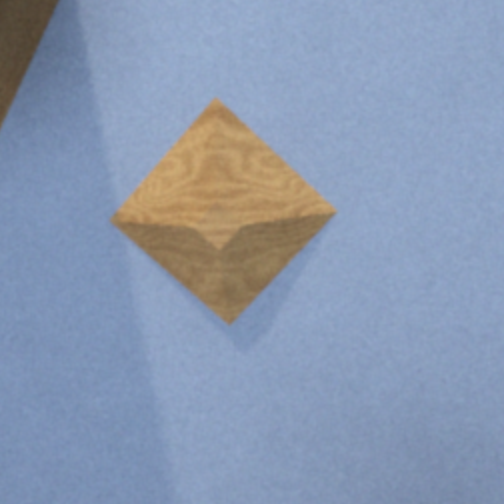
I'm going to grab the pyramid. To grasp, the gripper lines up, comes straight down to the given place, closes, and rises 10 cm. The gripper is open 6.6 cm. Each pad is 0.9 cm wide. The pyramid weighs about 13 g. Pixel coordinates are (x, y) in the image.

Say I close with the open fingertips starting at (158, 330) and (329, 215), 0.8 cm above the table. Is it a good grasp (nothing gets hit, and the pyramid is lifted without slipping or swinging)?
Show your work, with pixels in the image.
Way in: clear.
The fingers overlap it by 0.6 cm from their tips.
They meet a corner or a slope.
That's too steep for friction to hold.
Answer: No
